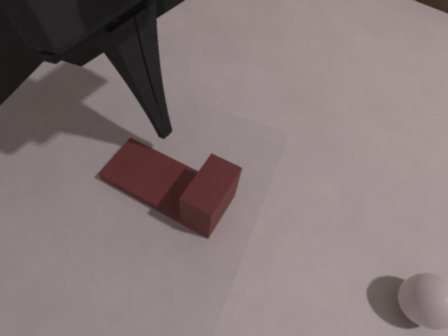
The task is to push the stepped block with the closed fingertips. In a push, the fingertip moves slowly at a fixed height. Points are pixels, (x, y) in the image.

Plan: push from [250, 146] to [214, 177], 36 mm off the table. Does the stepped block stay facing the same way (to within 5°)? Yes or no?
No
